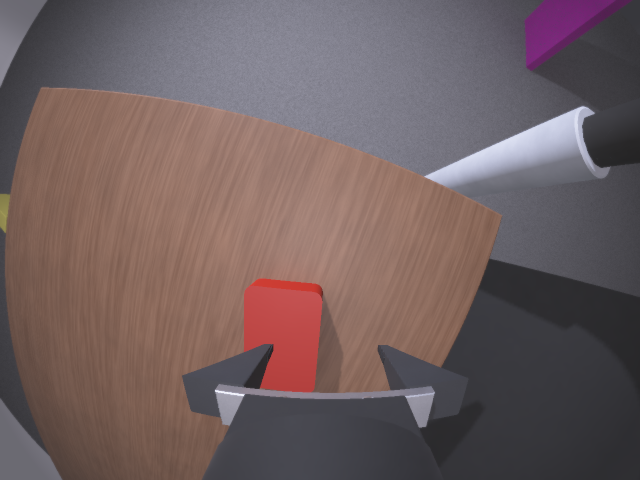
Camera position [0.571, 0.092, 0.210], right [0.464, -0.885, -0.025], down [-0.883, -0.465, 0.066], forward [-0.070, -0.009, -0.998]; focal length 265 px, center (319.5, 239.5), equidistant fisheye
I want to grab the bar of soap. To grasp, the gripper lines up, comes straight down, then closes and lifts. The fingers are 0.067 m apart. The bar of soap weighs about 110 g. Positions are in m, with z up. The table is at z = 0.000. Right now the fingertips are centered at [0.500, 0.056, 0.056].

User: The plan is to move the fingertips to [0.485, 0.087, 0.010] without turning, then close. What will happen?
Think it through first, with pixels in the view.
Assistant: Open fingertips: [242, 318] and [323, 321]
Their height above the table: 0.010 m
Way in: clear.
The fingers overlap it by 0.016 m from their tips.
Width at the pads: 0.057 m
Once gripped, the pads press on it head-on.
Weight: about 110 g
Center of mass: [282, 337], 0.014 m horizontally from the middle of where it's gripped
The pads can hold that.
Answer: It's held firmly, and lifts cleanly.
